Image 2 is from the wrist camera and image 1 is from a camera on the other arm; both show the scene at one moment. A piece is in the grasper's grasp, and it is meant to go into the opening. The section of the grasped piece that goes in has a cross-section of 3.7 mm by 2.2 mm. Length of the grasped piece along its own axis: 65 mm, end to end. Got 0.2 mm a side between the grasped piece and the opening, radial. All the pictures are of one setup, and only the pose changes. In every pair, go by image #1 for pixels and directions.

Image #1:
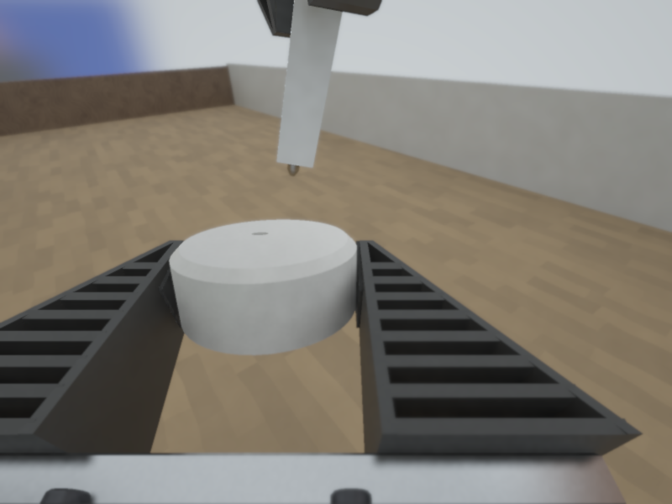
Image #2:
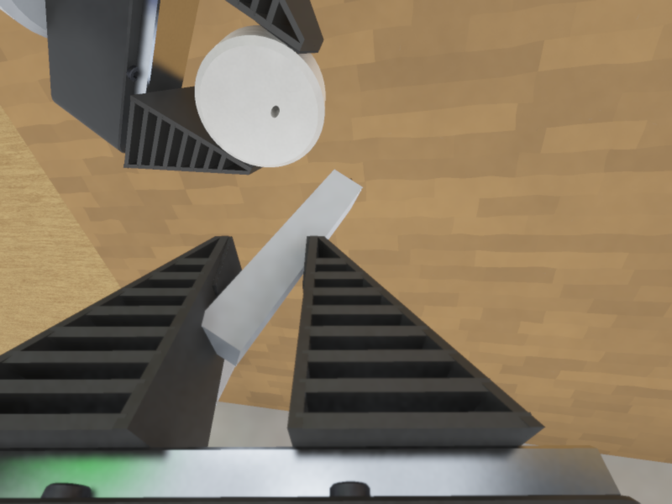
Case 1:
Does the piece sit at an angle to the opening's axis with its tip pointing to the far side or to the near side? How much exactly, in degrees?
far side, 24.6°
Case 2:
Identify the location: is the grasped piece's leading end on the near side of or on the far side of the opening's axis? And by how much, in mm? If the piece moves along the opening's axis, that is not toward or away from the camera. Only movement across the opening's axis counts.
far side, 28.0 mm
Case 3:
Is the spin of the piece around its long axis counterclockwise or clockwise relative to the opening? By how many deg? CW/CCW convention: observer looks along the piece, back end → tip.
counterclockwise, 5.8°
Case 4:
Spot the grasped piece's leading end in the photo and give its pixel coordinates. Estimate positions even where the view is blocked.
[292, 175]

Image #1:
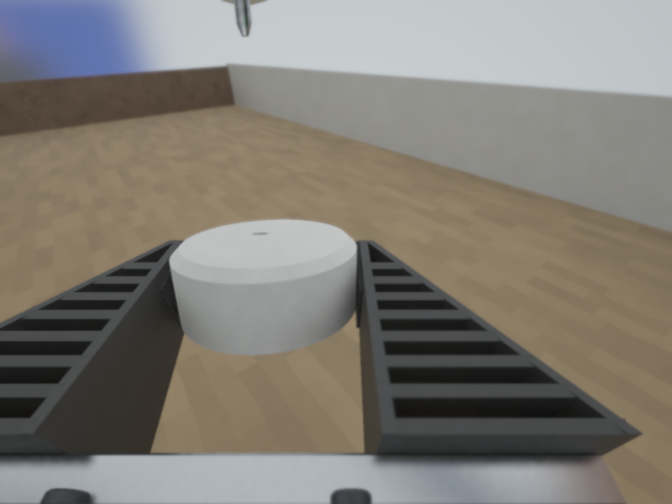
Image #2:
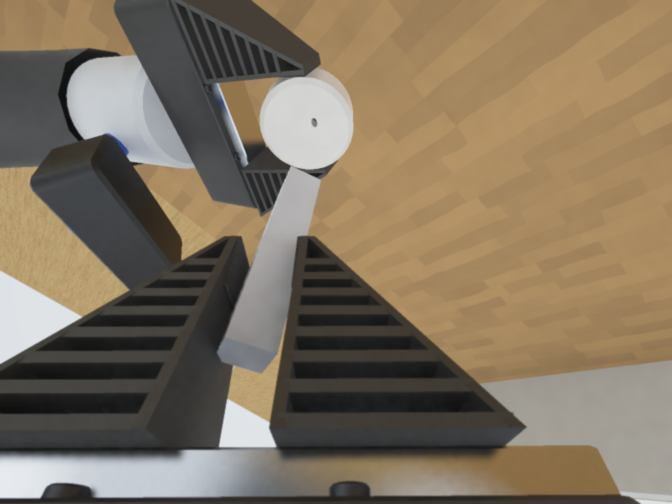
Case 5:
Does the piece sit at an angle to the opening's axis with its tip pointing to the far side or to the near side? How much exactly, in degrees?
far side, 4.5°
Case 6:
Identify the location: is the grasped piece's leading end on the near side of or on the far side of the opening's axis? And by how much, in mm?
near side, 1.2 mm
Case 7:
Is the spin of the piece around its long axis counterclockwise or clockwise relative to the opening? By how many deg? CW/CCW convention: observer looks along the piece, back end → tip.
clockwise, 37.1°
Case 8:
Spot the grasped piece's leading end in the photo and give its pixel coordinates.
[245, 36]

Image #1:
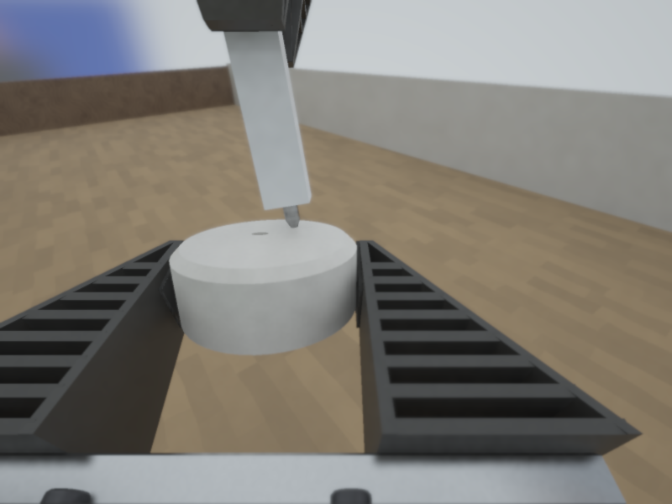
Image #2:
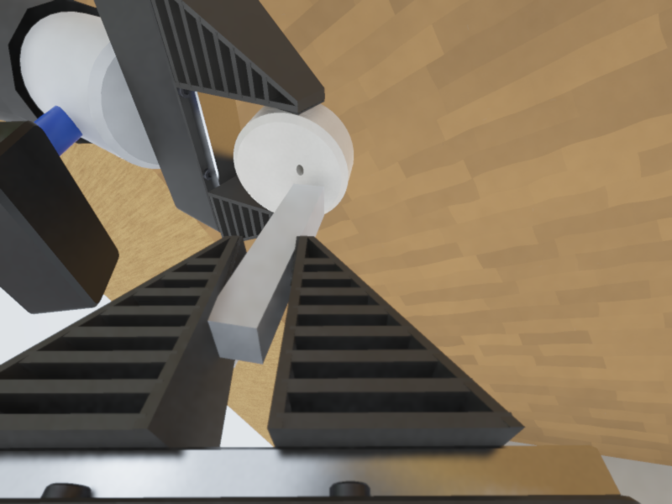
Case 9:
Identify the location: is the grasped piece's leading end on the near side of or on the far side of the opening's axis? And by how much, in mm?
far side, 3.0 mm
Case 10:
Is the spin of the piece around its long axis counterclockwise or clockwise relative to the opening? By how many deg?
0.0°
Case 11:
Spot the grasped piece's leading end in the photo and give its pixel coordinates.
[294, 227]

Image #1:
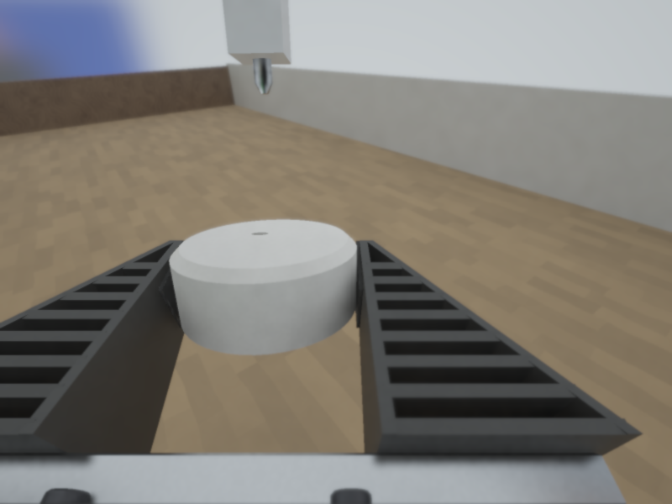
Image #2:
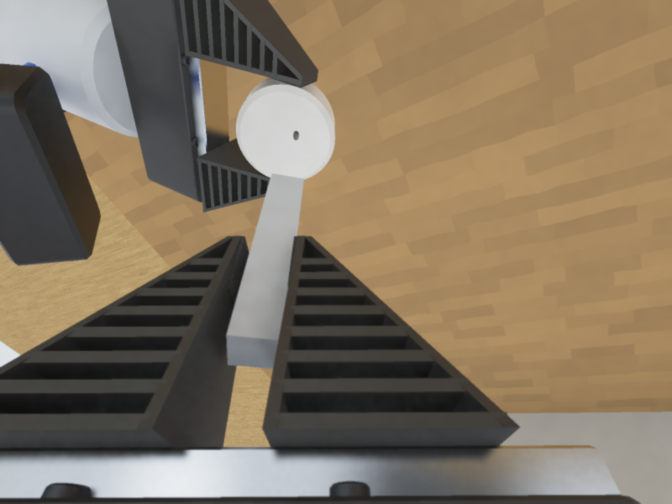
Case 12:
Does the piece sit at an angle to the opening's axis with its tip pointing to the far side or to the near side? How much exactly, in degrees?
0.0°
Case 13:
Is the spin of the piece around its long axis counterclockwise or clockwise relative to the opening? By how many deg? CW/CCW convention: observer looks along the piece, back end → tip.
clockwise, 2.6°
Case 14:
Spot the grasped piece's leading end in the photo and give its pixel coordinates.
[264, 94]

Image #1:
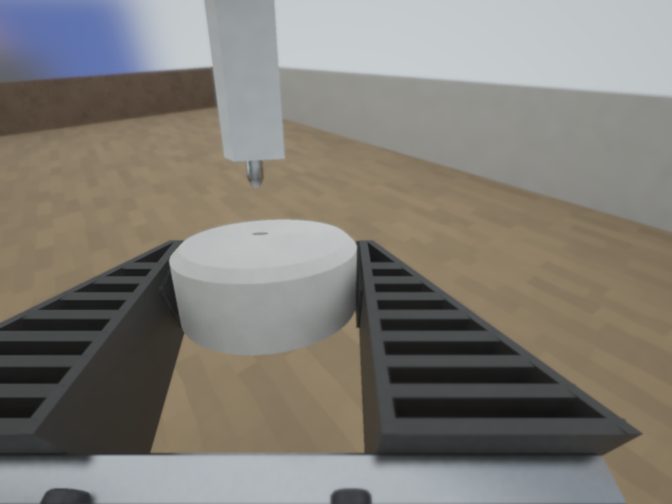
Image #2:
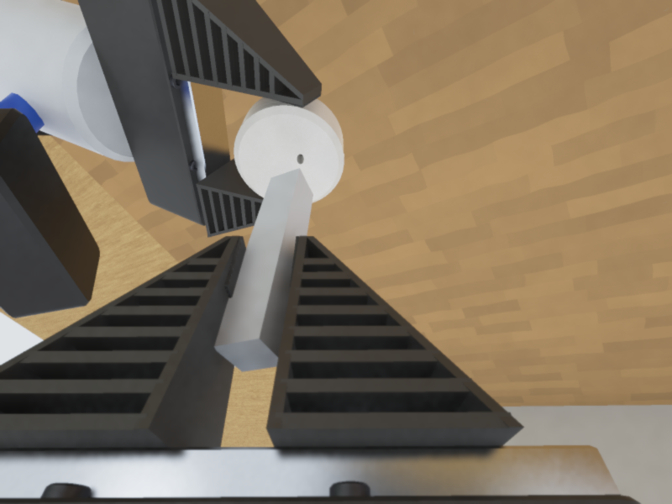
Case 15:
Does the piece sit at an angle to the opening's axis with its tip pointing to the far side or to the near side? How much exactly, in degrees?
far side, 2.6°
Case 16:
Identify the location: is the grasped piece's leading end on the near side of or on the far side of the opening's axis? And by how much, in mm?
near side, 1.0 mm
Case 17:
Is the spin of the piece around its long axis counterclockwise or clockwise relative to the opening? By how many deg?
counterclockwise, 26.2°
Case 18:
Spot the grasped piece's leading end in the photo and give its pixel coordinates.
[256, 187]
